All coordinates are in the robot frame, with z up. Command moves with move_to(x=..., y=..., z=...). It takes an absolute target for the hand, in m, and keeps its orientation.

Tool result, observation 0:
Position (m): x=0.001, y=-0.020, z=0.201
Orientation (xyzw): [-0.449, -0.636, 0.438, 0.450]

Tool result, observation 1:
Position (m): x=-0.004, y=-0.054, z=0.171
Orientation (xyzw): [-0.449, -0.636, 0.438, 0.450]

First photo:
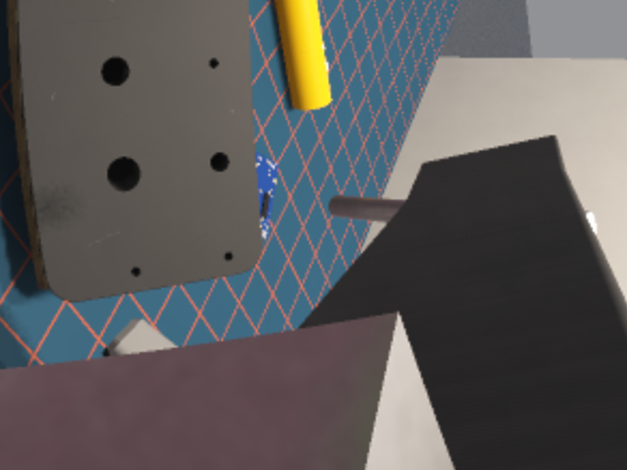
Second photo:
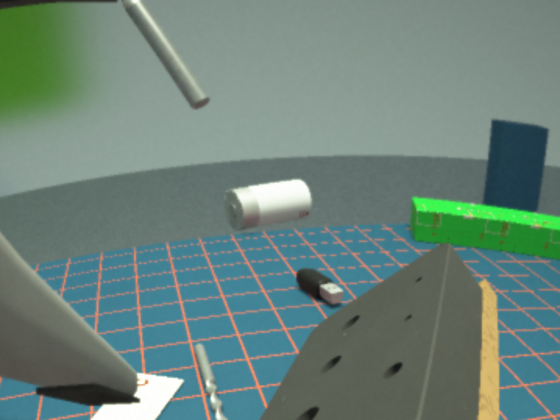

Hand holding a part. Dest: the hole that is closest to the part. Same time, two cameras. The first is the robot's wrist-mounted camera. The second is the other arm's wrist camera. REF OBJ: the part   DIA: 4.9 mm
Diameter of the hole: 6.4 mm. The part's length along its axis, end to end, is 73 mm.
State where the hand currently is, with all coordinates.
x=-0.004, y=-0.054, z=0.171
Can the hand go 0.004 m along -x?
move_to(x=-0.008, y=-0.054, z=0.171)
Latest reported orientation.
[-0.449, -0.636, 0.438, 0.450]
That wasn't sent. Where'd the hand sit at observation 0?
x=0.001, y=-0.020, z=0.201
